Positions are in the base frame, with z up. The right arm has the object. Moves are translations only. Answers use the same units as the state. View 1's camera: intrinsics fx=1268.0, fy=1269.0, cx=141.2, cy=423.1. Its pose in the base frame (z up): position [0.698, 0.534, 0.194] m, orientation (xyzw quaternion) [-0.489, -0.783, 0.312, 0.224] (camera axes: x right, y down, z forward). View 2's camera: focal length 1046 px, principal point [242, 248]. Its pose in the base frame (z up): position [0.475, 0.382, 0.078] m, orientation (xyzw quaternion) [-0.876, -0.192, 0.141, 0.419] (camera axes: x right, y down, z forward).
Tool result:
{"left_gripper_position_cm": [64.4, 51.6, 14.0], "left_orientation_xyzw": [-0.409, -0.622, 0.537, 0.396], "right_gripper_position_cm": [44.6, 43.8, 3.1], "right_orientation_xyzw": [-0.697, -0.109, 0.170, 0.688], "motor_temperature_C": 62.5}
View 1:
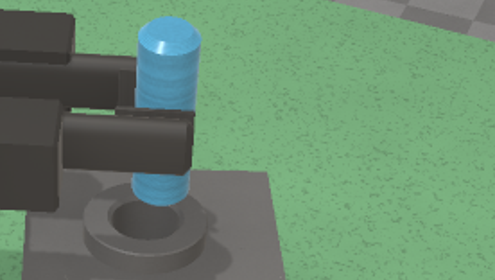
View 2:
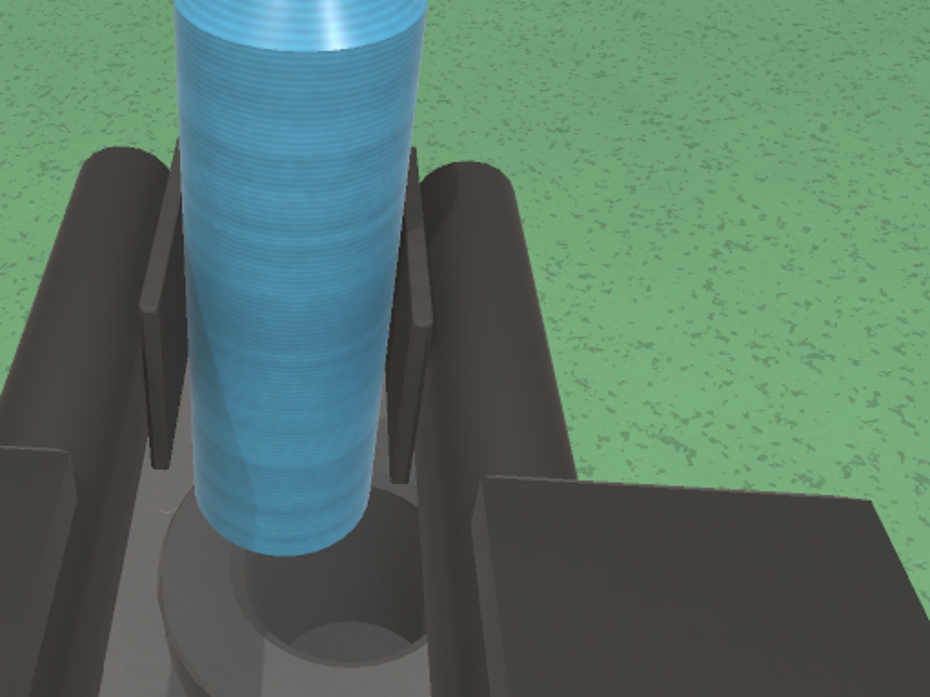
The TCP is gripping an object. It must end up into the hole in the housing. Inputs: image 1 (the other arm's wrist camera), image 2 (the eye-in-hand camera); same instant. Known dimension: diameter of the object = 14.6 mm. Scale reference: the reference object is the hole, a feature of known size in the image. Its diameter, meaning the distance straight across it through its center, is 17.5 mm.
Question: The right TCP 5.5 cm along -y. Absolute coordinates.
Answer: [44.6, 38.3, 3.1]

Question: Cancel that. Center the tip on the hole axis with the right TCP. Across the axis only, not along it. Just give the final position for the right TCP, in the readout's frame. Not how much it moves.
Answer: [45.2, 43.7, 3.1]
